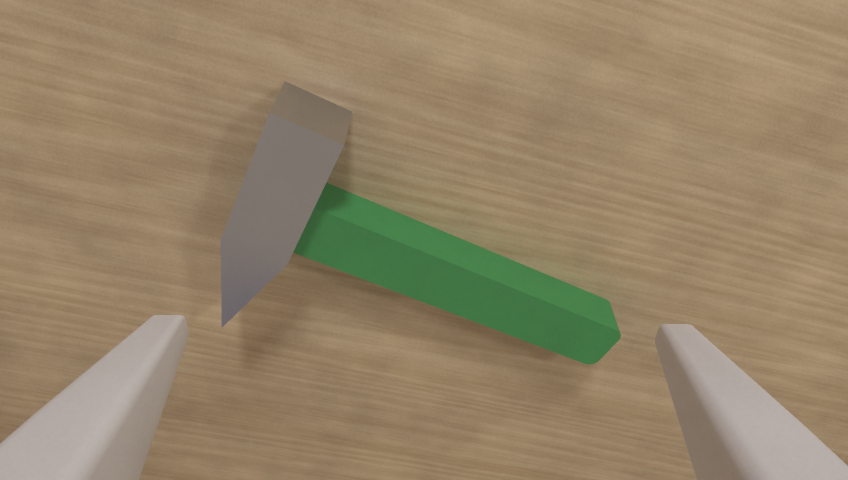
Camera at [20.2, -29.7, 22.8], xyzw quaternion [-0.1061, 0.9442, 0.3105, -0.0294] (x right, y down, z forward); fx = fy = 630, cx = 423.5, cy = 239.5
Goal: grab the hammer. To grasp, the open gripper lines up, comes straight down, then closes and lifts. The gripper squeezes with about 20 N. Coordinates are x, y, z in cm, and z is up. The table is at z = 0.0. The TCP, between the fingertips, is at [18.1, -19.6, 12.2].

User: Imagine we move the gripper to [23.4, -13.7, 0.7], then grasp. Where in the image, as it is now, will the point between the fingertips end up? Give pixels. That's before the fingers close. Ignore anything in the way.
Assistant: [274, 213]

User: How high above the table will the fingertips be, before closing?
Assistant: 0.7 cm

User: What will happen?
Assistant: A finger hits the hammer on the way in.
